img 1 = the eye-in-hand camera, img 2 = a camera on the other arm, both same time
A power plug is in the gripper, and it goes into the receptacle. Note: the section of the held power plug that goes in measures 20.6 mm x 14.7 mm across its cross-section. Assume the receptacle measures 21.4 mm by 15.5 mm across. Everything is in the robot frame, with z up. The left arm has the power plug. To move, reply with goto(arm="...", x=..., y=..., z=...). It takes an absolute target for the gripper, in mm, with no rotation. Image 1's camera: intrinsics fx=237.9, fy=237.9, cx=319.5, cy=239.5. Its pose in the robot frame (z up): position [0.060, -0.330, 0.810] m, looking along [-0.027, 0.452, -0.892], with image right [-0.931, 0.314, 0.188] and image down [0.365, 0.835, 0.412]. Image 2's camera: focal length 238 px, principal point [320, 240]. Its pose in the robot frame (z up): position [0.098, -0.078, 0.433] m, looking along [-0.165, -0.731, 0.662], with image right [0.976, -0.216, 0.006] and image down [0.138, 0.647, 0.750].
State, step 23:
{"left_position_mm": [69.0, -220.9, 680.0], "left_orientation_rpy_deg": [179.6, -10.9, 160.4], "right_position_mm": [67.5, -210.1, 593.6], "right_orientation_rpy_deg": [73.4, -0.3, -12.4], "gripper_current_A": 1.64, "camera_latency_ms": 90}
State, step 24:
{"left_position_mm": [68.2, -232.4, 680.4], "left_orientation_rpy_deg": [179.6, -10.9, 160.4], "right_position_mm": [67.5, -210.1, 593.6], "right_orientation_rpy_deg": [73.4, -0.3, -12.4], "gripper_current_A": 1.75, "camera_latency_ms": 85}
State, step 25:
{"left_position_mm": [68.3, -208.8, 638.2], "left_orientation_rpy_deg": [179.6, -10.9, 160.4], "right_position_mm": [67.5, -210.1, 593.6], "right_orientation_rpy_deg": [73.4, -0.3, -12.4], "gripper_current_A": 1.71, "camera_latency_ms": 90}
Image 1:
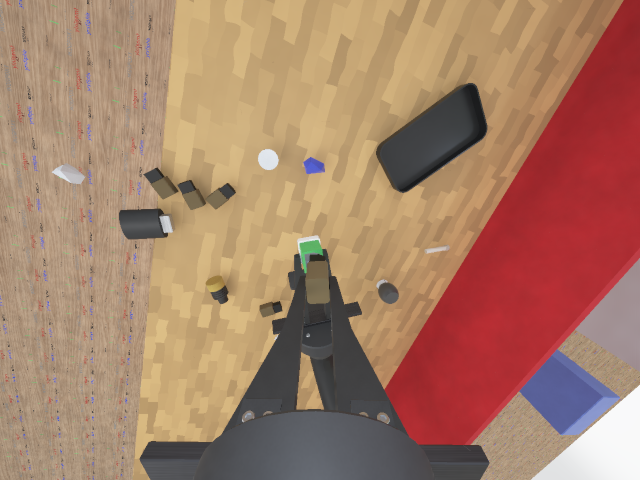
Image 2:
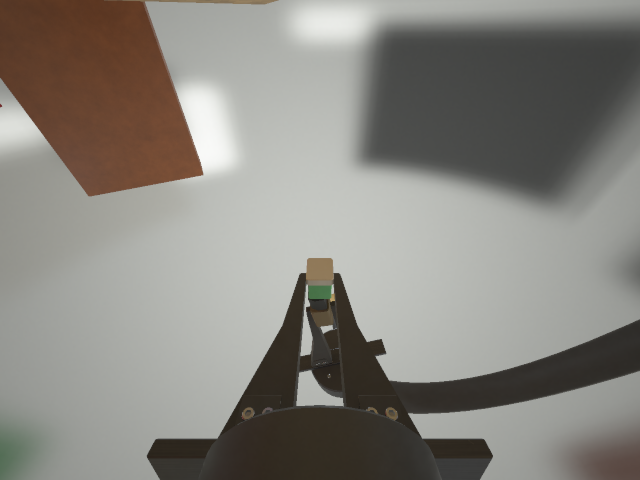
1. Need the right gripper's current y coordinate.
-210.1
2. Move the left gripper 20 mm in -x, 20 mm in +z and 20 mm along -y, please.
goto(arm="left", x=48.3, y=-228.8, z=658.2)
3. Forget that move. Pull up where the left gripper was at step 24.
[68.2, -232.4, 680.4]
